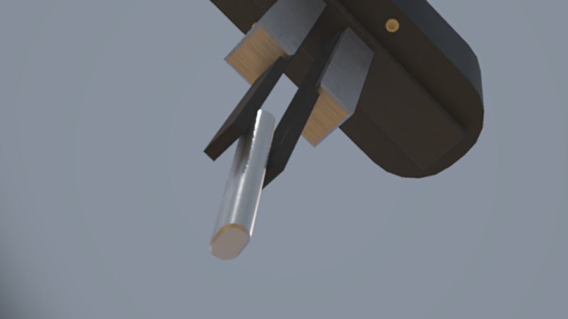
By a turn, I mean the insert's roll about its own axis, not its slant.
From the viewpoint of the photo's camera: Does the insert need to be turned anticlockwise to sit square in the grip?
No
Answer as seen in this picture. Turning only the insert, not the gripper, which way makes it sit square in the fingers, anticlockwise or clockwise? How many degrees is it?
9° clockwise
